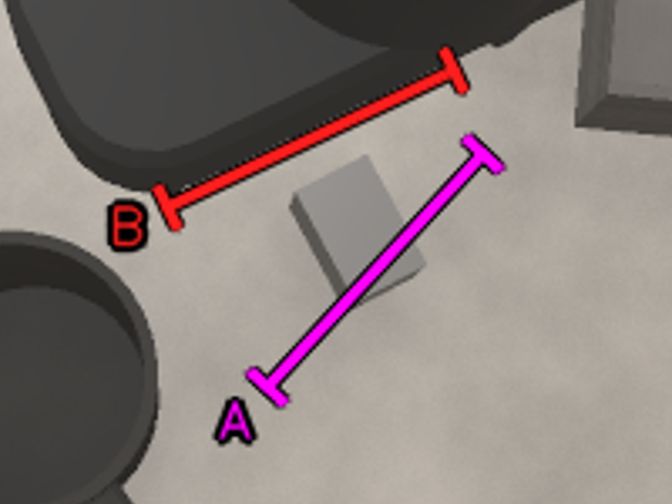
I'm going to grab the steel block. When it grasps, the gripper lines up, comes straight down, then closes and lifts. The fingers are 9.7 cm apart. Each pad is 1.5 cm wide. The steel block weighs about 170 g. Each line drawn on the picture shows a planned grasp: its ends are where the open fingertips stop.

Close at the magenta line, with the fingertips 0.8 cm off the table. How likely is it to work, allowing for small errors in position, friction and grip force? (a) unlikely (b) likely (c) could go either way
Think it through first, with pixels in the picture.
Open fingertips: (267, 387) and (483, 154)
Way in: clear.
The fingers overlap it by 1.7 cm from their tips.
Width at the pads: 2.8 cm
Once gripped, the pads press on it about 5° from head-on.
Weight: about 170 g
Center of mass: (356, 235), 1.2 cm horizontally from the middle of where it's gripped
The pads can hold that.
Answer: b
